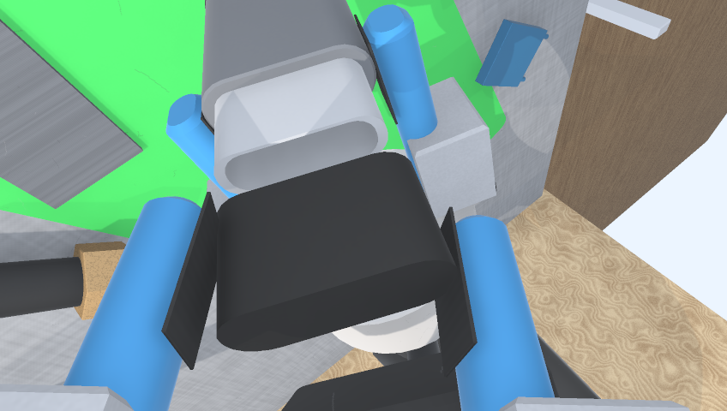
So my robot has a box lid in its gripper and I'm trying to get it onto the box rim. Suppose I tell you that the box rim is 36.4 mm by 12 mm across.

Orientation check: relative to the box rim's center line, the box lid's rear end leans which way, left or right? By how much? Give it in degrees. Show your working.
Leading end at (317, 198)
20 mm back along its center line: (335, 285)
If it were straight, that would be at (335, 285)
The difference has a component of 0.1 px right
At about 5.85 px/mm, that's 0.1 / 5.85 = 0.0 mm
Its rear end leans asin(0.0 / 20) = 0° that way
Answer: 0 deg
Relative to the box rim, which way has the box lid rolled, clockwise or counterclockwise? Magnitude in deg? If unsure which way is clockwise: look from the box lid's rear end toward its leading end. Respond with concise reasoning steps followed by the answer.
Across its leading end, its midline runs from (222, 227) to (413, 169)
Matched to the box rim, that would run from (222, 227) to (413, 169)
So it's rolled about 0°
Answer: 0 deg
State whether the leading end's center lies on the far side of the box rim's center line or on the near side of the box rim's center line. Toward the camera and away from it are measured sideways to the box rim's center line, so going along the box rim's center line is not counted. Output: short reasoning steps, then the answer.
Leading end at (317, 198), box rim at (302, 157)
Gap along the axis ≈ 7.8 mm
Pushed straight on, it lands at (312, 171)
Its miss has a component of 15.8 px to the far side
Scale that way ≈ 3.41 px/mm
Offset = 15.8 / 3.41 = 4.6 mm
Answer: Far side
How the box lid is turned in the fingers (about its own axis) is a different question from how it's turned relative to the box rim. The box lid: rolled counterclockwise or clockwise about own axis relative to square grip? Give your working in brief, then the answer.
Across its leading end, its midline runs from (222, 227) to (413, 169)
Square in the fingers, that would run from (212, 209) to (411, 188)
So it's rolled about 17° counterclockwise
Answer: Counterclockwise
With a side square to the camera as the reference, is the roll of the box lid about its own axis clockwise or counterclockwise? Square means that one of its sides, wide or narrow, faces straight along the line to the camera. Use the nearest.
Counterclockwise
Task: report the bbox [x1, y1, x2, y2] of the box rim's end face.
[215, 116, 388, 194]
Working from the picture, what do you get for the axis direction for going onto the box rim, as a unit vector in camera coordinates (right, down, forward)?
[-0.22, -0.76, 0.61]
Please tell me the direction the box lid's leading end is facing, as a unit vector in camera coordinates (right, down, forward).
[-0.22, -0.76, 0.61]
